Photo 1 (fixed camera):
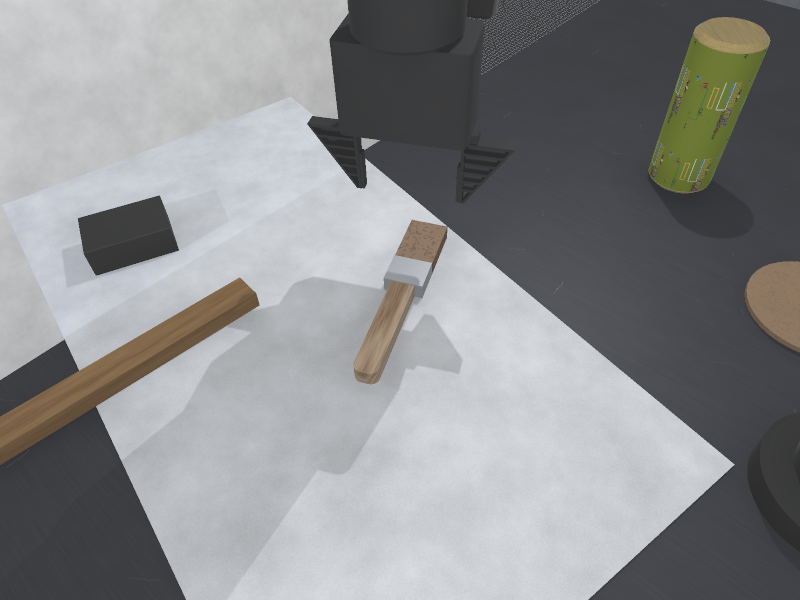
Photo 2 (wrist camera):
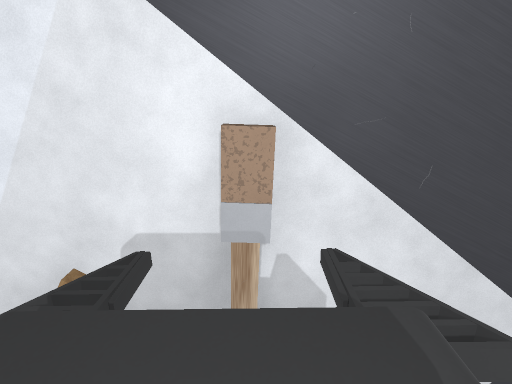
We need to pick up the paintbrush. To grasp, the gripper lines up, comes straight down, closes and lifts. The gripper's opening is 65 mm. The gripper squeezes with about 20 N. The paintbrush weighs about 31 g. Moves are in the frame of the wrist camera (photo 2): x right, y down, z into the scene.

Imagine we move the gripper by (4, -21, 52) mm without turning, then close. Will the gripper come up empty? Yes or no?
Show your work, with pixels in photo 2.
Open fingertips: (192, 199) and (306, 197)
Their height above the table: 20 mm
Way in: clear.
Between the pads: nothing. They close 8 mm short of it.
Answer: Yes
